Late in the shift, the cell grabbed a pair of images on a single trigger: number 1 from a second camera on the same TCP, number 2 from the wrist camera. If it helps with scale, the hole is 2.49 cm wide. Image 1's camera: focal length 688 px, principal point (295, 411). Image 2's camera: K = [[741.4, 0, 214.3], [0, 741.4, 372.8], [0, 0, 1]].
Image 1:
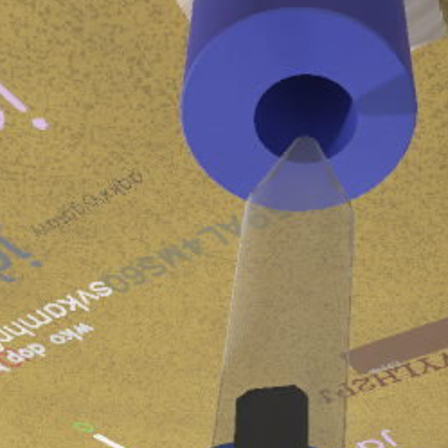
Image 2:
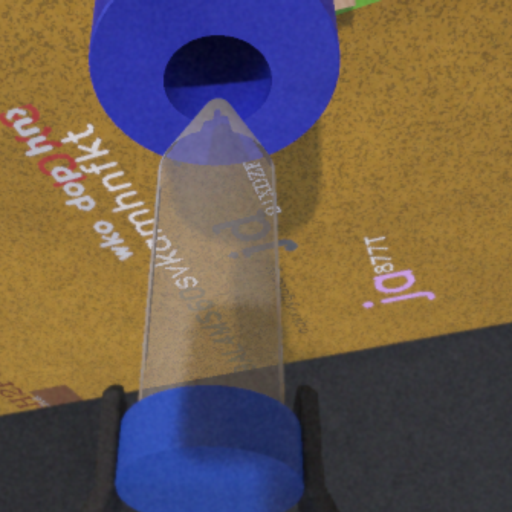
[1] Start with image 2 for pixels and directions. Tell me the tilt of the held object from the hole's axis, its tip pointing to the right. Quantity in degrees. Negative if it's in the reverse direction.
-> 1
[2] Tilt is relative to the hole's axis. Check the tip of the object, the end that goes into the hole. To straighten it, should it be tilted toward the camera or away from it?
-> Toward the camera
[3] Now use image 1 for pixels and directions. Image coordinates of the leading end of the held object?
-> (305, 146)
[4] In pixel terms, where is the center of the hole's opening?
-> (305, 121)
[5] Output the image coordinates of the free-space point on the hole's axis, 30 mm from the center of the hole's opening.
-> (306, 214)
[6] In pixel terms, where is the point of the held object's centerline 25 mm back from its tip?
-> (298, 229)
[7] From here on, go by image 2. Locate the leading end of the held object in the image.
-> (218, 110)
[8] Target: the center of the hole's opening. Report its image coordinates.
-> (217, 83)
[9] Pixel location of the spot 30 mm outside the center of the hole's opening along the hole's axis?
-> (217, 181)
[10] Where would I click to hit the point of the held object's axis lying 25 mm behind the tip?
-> (216, 188)
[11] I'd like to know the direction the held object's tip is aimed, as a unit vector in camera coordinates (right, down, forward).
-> [0.02, -0.83, 0.55]
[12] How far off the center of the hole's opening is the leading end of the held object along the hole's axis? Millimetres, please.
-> 9 mm
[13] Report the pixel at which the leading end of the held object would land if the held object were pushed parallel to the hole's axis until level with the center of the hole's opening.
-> (218, 83)
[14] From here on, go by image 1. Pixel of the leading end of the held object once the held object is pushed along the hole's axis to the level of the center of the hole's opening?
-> (305, 121)
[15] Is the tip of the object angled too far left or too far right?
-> Too far right
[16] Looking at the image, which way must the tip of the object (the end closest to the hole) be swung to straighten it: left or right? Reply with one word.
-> left
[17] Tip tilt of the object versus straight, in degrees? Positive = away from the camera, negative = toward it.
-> -2°
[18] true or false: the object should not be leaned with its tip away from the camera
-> false
